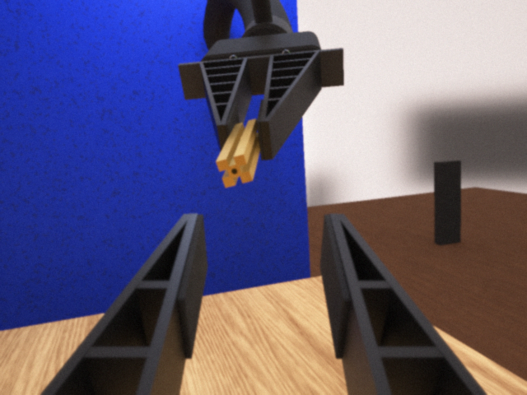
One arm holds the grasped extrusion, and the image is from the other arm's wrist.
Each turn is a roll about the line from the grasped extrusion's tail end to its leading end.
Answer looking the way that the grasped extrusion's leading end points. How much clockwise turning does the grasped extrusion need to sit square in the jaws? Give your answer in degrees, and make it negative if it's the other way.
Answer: -12
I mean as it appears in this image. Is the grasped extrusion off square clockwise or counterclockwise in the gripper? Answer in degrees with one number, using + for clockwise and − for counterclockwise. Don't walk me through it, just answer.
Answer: -12
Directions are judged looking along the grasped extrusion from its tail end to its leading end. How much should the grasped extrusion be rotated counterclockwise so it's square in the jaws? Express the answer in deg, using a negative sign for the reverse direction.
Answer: 12
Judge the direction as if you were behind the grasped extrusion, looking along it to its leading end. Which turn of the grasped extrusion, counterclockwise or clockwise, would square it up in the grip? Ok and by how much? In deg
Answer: counterclockwise, 12 deg
